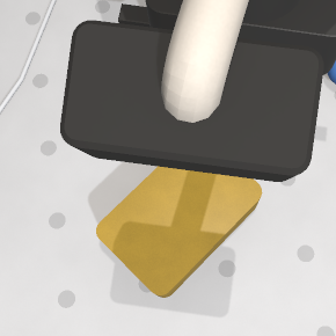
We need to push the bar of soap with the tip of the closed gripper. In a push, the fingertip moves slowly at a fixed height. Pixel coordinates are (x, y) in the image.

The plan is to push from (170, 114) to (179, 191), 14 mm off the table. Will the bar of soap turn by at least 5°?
Yes.
